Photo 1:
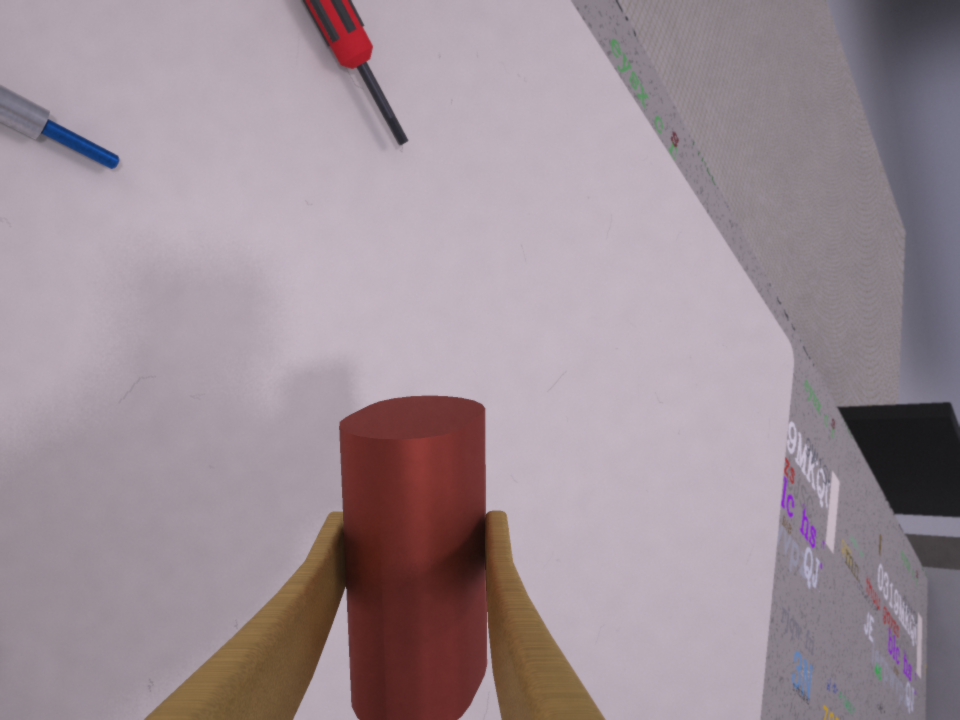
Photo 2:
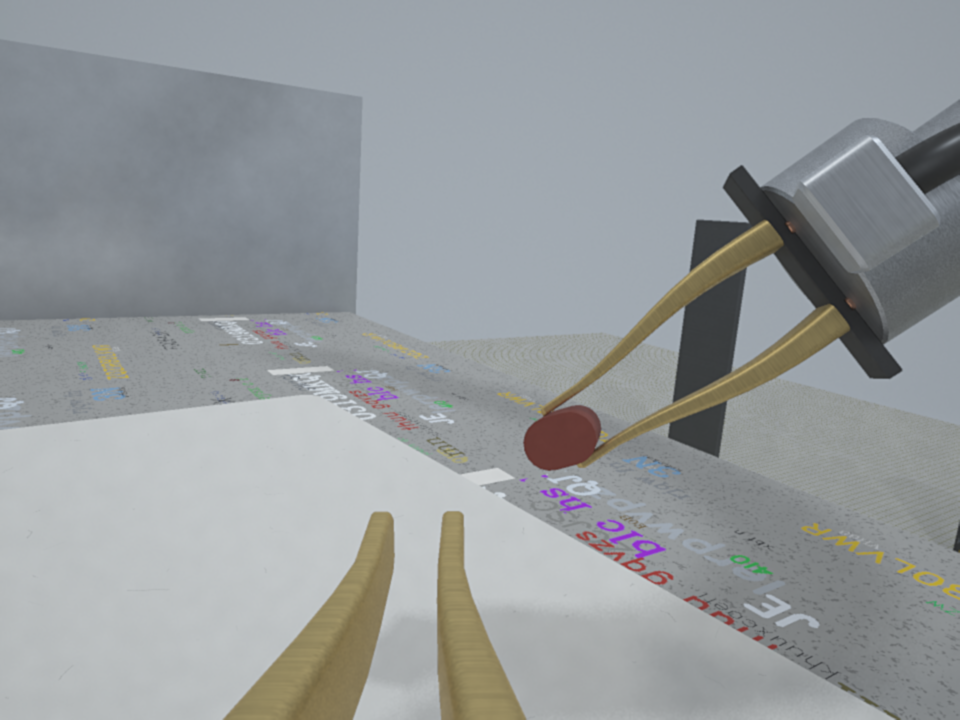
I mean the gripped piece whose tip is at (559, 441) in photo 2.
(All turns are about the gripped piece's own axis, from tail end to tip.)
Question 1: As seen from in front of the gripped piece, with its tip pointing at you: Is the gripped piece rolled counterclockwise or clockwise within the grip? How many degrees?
clockwise, 18 degrees
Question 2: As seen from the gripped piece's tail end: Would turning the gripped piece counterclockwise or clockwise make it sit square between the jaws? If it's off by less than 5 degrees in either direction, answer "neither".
clockwise
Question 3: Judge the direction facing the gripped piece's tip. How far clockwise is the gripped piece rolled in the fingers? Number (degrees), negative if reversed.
18
